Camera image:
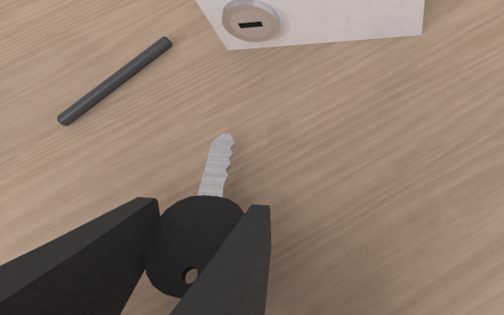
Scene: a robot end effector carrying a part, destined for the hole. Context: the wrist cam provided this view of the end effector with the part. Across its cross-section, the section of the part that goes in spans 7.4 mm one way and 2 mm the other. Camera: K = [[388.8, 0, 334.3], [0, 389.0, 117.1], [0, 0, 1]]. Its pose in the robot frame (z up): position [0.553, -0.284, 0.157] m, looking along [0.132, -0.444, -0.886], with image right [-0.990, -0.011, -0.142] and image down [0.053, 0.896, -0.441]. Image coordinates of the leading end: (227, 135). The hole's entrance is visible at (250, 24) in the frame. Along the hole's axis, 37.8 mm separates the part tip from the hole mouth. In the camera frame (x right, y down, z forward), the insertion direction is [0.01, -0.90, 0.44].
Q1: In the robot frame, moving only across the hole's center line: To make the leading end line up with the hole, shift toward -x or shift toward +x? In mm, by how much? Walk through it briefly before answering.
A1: Move to the right ≈ 2.4 mm, along [-0.91, 0.00, -0.42]
Move further from the camera ≈ -7.2 mm, along [0.42, 0.00, -0.91]
x: 2.4 × -0.91 + -7.2 × 0.42 = -5.2 mm
Answer: -x, 5.2 mm
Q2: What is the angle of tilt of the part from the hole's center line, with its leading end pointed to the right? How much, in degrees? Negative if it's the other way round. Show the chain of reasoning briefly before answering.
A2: Leading end at (227, 135)
30 mm back along its center line: (202, 233)
If it were straight, that would be at (212, 236)
The difference has a component of 10.4 px to the left
At about 3.87 px/mm, that's 10.4 / 3.87 = 2.7 mm
Its rear end leans asin(2.7 / 30) = 5° that way, so its leading end points to the right
Answer: 5
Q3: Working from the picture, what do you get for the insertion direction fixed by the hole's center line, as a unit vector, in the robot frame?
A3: [0.00, -1.00, 0.00]
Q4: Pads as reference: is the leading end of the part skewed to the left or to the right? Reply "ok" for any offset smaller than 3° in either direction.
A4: ok
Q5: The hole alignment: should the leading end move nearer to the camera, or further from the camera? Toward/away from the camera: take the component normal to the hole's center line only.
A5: nearer
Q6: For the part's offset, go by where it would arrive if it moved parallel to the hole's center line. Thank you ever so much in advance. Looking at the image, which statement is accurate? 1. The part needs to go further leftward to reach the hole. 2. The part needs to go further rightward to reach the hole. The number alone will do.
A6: 2
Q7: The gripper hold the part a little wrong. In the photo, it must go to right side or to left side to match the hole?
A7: Right side
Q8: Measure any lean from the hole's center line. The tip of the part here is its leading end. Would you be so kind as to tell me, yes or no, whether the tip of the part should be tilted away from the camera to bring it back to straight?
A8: No
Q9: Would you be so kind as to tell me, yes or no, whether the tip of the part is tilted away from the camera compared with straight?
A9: Yes
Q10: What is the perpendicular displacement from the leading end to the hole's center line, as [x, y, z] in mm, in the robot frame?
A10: [-5.2, 0.0, 5.5]
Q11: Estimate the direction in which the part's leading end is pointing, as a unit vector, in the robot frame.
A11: [-0.05, -0.99, -0.12]
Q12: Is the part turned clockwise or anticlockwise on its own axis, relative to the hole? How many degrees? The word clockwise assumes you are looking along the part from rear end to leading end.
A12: clockwise, 7°
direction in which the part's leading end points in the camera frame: [0.07, -0.84, 0.54]
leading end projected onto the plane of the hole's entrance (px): (241, 36)
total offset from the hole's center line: 7.6 mm
